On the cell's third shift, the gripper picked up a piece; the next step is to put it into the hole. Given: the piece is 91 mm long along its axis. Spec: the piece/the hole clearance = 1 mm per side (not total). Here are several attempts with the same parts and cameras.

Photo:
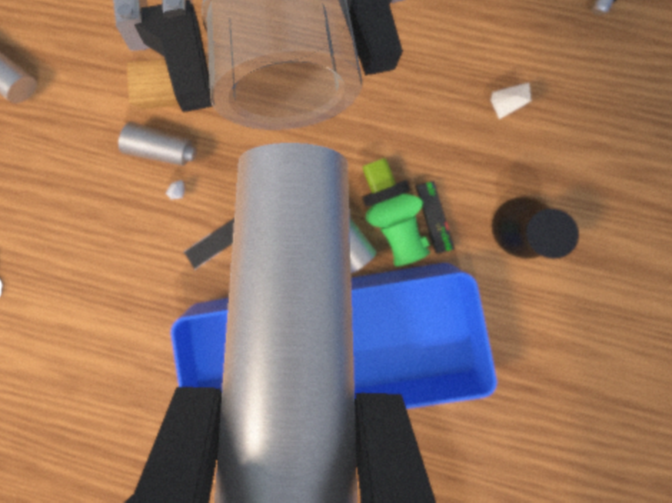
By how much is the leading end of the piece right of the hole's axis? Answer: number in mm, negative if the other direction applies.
-0.6
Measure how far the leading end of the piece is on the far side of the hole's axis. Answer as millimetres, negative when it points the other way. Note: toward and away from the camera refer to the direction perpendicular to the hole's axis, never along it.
-2.8
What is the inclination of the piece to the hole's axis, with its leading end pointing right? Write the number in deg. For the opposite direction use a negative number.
7.4
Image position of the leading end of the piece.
[293, 164]
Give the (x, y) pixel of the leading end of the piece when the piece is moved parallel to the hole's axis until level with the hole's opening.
[284, 92]
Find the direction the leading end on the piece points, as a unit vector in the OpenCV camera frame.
[0.02, -0.93, 0.36]
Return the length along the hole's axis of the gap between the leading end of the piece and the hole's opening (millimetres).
23.3 mm

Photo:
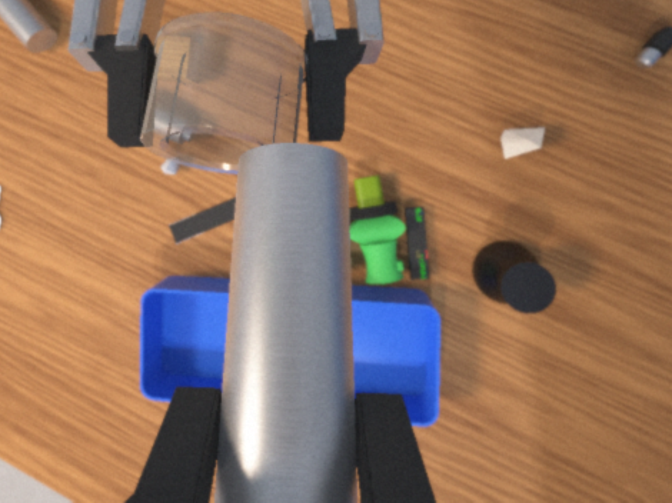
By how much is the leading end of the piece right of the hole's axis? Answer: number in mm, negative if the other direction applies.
21.6
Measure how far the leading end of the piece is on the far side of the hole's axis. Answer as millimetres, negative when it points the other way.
-11.5
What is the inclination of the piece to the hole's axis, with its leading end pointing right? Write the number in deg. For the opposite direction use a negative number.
-3.6
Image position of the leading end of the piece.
[293, 164]
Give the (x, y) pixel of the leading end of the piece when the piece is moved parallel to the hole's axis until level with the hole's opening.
[294, 151]
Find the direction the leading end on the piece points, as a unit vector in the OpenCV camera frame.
[0.02, -0.93, 0.36]
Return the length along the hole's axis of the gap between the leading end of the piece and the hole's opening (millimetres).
3.7 mm

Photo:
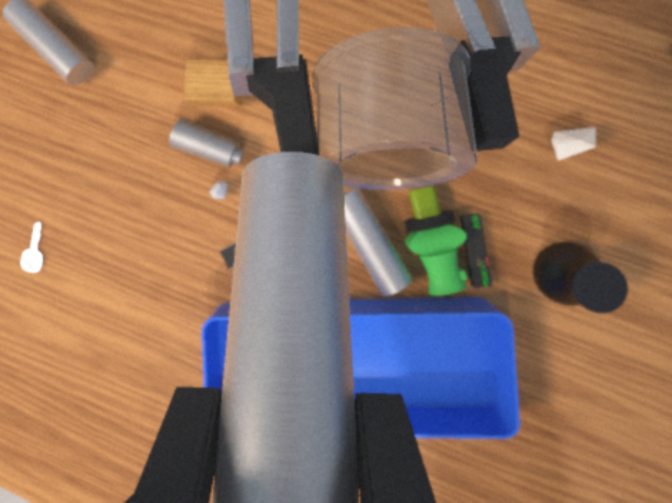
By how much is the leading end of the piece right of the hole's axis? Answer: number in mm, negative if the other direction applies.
-30.3
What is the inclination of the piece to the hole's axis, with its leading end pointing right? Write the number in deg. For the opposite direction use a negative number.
-1.4
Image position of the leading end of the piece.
[292, 178]
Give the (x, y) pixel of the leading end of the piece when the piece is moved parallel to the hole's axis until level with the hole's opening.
[292, 168]
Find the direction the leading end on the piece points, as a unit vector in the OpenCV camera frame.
[0.03, -0.86, 0.51]
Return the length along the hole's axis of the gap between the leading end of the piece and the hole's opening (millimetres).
3.2 mm

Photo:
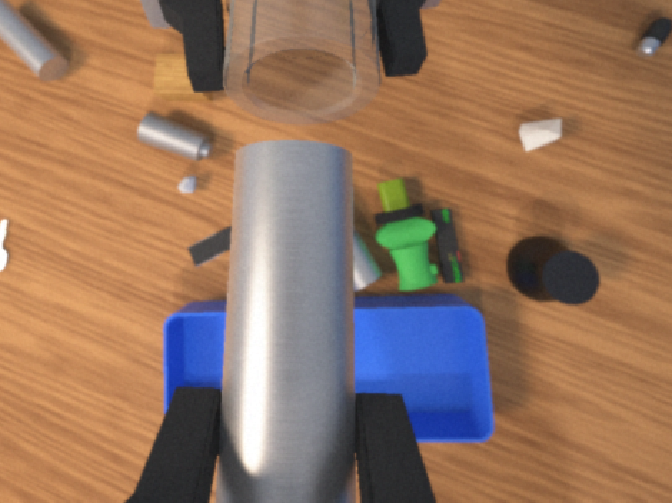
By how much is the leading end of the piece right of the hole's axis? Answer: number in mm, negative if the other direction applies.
-1.7
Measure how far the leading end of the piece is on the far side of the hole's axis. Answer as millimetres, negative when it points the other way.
-4.7
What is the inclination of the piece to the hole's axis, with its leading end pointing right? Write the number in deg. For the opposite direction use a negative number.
0.2
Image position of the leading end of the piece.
[293, 156]
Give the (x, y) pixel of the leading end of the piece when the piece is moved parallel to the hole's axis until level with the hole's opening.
[295, 78]
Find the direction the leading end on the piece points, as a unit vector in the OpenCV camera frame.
[0.03, -0.97, 0.24]
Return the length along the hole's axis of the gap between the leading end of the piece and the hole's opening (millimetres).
24.5 mm

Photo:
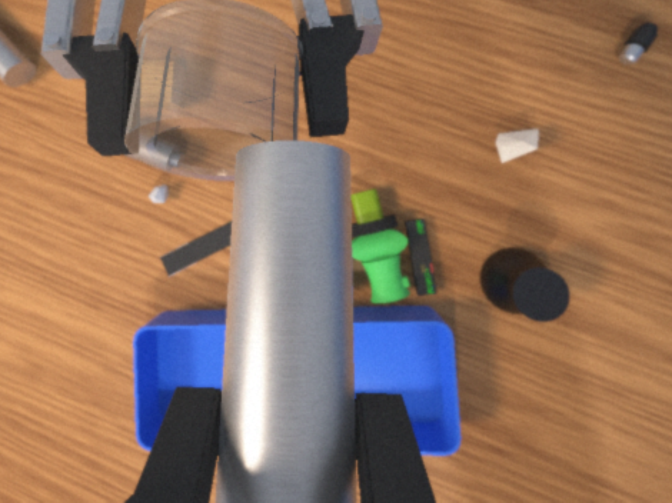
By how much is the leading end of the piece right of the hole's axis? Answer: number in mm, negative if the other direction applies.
21.5
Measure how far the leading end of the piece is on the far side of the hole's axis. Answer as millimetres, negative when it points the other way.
-4.9
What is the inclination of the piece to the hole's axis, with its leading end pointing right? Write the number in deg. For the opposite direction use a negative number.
-0.6
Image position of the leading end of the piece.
[293, 158]
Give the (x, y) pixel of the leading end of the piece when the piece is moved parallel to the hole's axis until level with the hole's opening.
[293, 153]
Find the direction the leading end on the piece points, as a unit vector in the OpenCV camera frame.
[0.02, -0.96, 0.27]
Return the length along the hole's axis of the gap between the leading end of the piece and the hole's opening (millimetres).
1.5 mm

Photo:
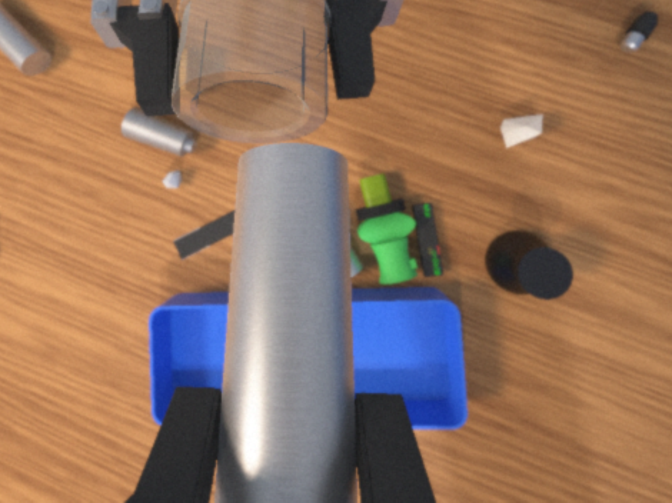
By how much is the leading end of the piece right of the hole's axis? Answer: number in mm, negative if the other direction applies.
12.9
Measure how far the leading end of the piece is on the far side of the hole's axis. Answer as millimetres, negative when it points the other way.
-3.2
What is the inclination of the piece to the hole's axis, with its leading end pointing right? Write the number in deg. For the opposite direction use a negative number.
0.0
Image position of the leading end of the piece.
[293, 164]
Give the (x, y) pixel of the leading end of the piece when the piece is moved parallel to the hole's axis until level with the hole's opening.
[294, 110]
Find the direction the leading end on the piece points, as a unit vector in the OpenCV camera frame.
[0.02, -0.93, 0.36]
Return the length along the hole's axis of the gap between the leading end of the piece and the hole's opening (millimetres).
16.9 mm

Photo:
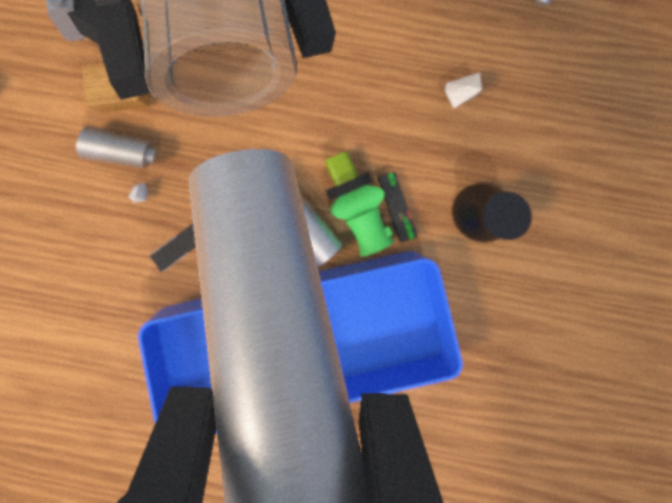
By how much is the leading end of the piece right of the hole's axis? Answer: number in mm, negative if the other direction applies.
1.4
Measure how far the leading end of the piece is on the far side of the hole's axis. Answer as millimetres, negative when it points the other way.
3.3
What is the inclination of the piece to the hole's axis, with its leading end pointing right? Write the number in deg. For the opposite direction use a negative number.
-1.9
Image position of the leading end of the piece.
[241, 175]
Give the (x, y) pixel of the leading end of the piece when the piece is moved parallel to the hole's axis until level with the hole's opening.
[229, 85]
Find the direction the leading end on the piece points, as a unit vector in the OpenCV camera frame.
[-0.20, -0.88, 0.43]
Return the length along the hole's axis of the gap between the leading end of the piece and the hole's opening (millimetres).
30.8 mm

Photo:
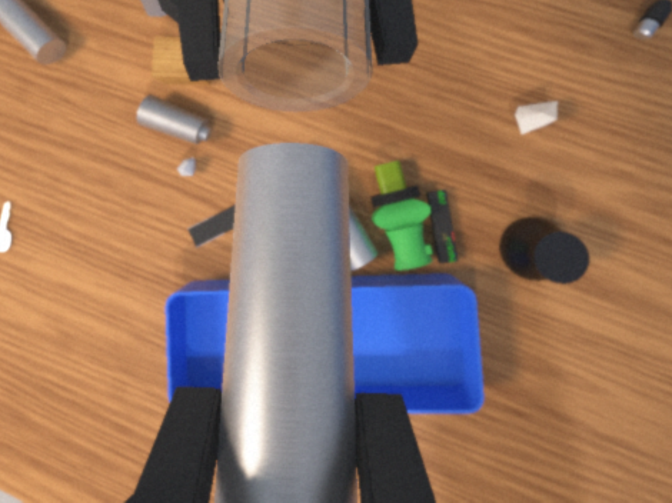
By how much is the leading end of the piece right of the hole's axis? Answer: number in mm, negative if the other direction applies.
0.0
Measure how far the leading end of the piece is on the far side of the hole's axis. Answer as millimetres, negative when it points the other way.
0.0
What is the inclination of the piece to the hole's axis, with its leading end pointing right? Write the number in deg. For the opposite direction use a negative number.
0.0
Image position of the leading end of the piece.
[293, 164]
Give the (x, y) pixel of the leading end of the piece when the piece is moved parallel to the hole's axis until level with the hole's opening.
[294, 76]
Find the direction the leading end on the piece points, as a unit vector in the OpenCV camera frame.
[0.02, -0.93, 0.36]
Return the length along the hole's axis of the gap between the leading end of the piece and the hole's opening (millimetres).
28.4 mm
